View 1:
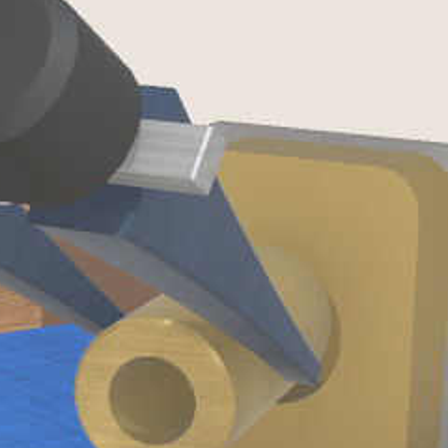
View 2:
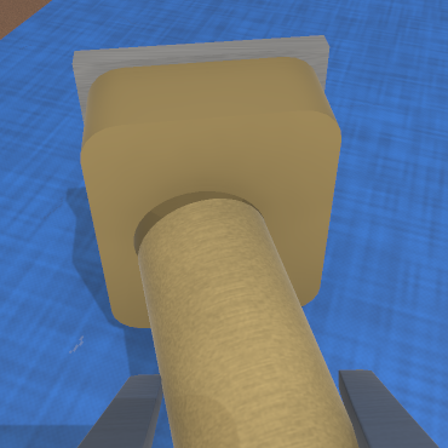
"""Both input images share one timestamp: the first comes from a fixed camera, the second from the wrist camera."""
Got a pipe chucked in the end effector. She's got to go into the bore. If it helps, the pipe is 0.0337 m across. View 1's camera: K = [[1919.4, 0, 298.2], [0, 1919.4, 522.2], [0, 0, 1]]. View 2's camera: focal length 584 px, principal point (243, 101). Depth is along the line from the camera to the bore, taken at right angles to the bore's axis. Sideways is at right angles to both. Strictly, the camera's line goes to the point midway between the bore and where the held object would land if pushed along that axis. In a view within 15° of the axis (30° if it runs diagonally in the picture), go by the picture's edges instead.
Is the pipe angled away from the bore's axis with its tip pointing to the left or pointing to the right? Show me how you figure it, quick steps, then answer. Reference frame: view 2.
Tip at (203, 246)
30 mm back along its center line: (236, 351)
If it were straight, that would be at (216, 356)
The difference has a component of 20.7 px to the right
At about 4.63 px/mm, that's 20.7 / 4.63 = 4.5 mm
Its back end leans asin(4.5 / 30) = 9° that way, so its tip points to the left
=> Left
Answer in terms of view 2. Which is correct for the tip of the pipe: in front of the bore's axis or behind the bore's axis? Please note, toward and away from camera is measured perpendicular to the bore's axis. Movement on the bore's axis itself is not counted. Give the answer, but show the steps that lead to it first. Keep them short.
View 2: tip at (203, 246), bore at (201, 238)
View 1: tip at (261, 317), bore at (271, 330)
Let g be the gap along the axis, d the offset away from view 2's camera, and s the offset to the right in view 2
s ≈ 0.5 mm
In view 2 it looks 2.0 mm out along the axis: 0.76 g + 0.65 d = 2.0
In view 1 it looks -3.8 mm across the axis (down is positive): 0.88 d + 0.48 s = -3.8
Solving: g = 6.6 mm, d = -4.6 mm
=> In front
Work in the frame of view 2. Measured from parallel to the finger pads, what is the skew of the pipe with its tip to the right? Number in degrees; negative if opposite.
-16
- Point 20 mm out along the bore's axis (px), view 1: (234, 348)
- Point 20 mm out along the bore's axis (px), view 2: (207, 302)
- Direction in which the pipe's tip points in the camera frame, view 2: [-0.29, -0.57, 0.77]
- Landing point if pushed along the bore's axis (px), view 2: (201, 227)
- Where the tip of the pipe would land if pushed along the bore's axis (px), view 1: (273, 311)
